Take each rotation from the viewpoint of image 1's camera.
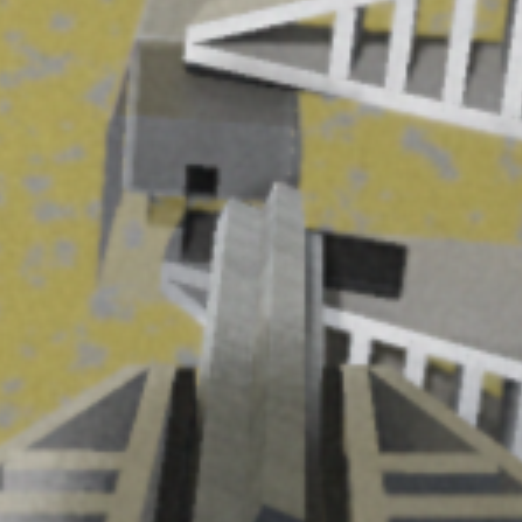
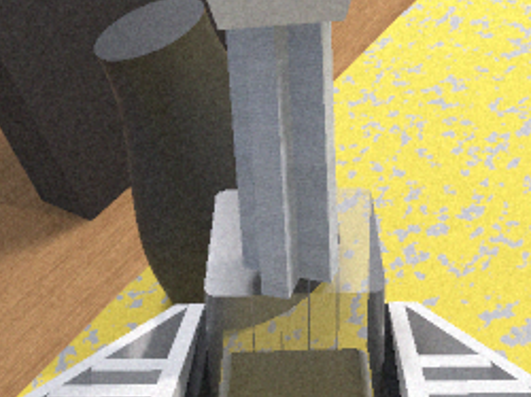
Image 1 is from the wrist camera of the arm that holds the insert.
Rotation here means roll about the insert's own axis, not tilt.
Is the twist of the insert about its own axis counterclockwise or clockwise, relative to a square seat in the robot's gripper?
clockwise

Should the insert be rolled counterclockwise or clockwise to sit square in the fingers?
counterclockwise
